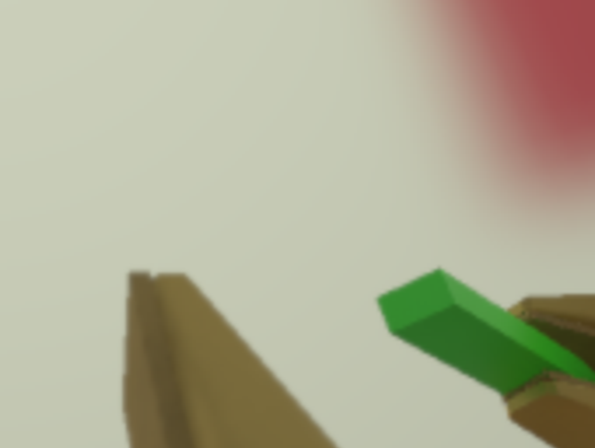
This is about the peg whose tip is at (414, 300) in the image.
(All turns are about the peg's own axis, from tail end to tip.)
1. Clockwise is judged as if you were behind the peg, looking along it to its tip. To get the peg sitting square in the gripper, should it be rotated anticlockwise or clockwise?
Anticlockwise
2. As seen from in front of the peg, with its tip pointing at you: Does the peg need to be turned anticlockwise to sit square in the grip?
No
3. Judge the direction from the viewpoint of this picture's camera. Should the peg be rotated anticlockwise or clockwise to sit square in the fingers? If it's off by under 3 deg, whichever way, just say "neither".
Clockwise
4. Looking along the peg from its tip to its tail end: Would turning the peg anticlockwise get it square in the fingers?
No
